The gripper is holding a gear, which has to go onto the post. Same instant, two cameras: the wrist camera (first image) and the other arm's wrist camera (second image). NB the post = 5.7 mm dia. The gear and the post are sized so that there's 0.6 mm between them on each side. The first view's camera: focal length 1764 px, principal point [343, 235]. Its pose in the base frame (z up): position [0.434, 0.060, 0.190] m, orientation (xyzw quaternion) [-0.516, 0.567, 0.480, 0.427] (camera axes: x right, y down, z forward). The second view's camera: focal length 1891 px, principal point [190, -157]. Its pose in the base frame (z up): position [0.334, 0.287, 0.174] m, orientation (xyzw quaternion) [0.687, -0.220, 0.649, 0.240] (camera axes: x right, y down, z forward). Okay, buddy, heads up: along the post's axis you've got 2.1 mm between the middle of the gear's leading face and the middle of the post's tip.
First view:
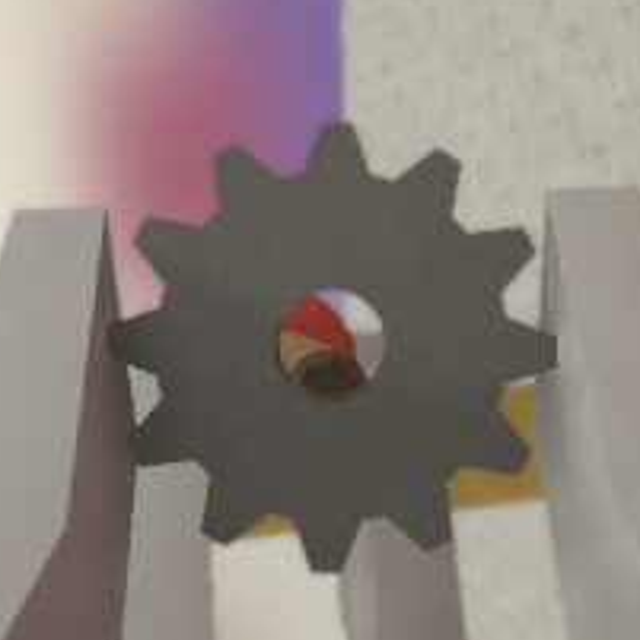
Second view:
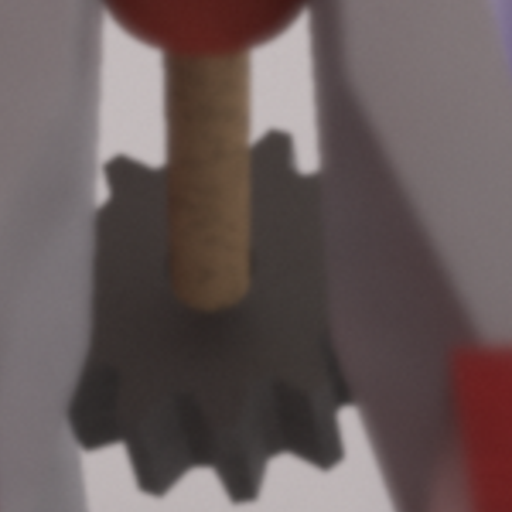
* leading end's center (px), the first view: [331, 342]
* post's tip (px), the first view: [328, 392]
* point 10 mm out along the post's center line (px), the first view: [351, 405]
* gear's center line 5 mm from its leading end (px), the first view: [331, 344]
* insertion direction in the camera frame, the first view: [-0.15, 0.01, 0.99]
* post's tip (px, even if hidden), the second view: [209, 284]
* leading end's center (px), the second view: [208, 265]
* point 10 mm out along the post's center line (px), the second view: [210, 369]
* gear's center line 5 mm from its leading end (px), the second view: [218, 305]
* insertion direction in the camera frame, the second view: [-0.02, -0.79, -0.61]
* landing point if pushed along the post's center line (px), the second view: [208, 247]
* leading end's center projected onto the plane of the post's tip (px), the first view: [327, 341]
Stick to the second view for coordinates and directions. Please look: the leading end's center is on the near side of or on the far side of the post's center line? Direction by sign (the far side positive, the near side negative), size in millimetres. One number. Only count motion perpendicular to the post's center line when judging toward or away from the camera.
3.5
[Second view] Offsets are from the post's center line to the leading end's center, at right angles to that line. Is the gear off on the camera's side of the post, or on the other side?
the other side
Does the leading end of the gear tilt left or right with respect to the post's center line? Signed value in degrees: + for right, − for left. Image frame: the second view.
-8
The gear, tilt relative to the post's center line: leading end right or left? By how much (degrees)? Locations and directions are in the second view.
left, 8°
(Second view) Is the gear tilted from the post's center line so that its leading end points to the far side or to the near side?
near side
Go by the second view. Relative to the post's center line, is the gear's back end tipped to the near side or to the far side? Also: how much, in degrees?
far side, 2°
